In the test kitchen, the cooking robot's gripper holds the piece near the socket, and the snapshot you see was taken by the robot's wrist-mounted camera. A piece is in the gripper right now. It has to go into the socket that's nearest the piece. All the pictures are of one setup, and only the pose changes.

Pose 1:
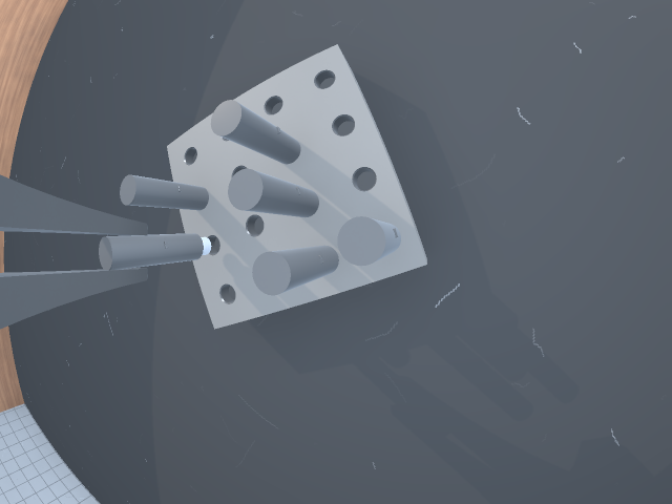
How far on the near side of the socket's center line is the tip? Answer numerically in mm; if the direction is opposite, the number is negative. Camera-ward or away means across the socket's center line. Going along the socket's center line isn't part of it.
1.5
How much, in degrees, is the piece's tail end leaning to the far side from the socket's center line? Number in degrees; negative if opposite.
5
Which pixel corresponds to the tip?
[205, 245]
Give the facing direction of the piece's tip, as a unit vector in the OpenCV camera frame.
[0.37, -0.07, 0.93]

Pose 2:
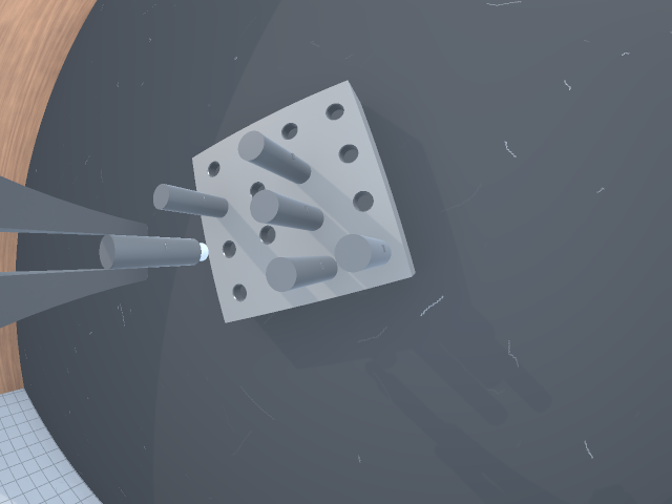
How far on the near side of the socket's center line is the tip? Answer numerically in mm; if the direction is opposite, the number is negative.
5.8
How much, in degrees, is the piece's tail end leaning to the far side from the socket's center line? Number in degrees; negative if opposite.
0
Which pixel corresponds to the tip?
[202, 251]
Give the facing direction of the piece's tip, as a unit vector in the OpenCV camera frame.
[0.31, 0.00, 0.95]
